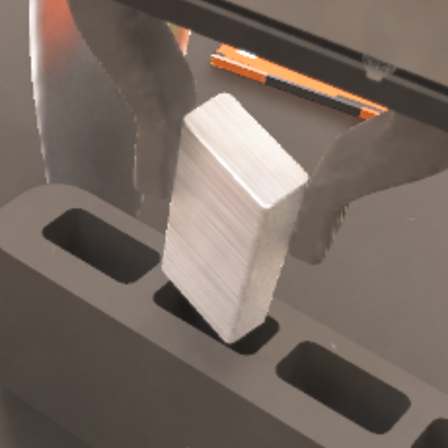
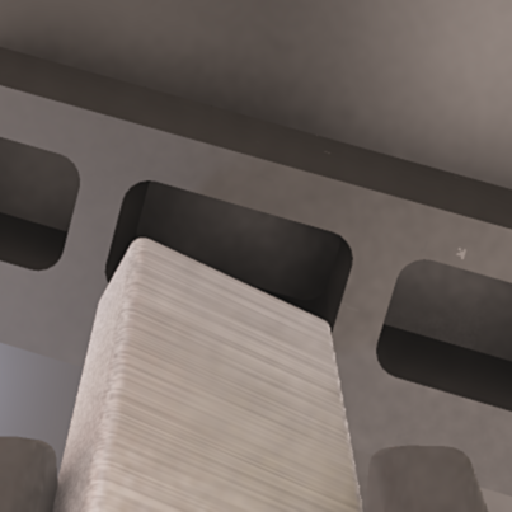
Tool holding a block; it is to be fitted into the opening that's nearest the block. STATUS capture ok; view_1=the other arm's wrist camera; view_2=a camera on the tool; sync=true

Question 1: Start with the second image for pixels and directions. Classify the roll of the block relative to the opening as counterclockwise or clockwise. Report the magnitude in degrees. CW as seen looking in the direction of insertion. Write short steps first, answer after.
Across its leading end, its midline runs from [115, 271] to [310, 360]
Matched to the opening, that would run from [107, 292] to [320, 340]
So it's rolled about 13° clockwise
So: 13° clockwise
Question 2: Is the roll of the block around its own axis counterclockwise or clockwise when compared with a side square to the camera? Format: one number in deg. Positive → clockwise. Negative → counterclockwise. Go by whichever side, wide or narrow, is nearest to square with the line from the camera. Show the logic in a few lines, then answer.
Across its leading end, its midline runs from [115, 271] to [310, 360]
Square to the camera, that would run from [104, 314] to [324, 319]
So it's rolled about 27° clockwise
So: 27
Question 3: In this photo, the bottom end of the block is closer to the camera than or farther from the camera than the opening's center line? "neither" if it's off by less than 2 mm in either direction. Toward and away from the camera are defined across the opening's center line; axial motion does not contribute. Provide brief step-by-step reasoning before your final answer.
The second image: leading end at [214, 316], opening at [227, 265]
The first image: leading end at [212, 293], opening at [215, 312]
Let g be the gap along the axis, d the offset away from the second image's camera, and s the offset to the right in the second image
s ≈ 0.5 mm
In the second image it looks 5.4 mm out along the axis: 0.25 g + 0.97 d - 0.01 s = 5.4
In the first image it looks 3.5 mm out along the axis: 0.74 g - 0.58 d - 0.34 s = 3.5
Solving: g = 7.8 mm, d = 3.6 mm
So: farther
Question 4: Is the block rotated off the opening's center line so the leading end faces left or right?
left
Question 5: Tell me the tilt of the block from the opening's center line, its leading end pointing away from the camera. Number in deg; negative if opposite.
-14
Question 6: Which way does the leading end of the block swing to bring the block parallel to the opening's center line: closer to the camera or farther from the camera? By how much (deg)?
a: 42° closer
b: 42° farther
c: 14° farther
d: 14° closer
c
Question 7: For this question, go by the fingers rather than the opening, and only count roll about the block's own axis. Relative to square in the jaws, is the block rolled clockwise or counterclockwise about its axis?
clockwise
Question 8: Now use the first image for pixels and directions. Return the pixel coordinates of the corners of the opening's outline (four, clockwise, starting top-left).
[146, 299], [185, 267], [285, 325], [248, 359]
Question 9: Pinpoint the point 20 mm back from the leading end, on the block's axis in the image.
[225, 238]
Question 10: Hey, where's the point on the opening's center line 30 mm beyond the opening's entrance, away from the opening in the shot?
[238, 198]
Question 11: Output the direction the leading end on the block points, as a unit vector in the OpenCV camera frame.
[-0.01, 0.38, 0.93]
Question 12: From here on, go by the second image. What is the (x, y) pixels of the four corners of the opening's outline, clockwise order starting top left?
[129, 173], [360, 239], [325, 356], [99, 290]
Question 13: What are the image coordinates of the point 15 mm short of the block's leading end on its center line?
[212, 409]
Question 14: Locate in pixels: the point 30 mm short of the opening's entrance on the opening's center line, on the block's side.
[197, 354]
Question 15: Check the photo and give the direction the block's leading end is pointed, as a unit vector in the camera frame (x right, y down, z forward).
[0.02, -0.38, 0.92]
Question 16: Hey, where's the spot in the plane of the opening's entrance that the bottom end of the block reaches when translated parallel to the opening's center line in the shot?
[221, 296]
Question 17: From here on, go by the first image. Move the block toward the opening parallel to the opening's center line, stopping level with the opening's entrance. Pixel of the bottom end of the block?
[207, 321]
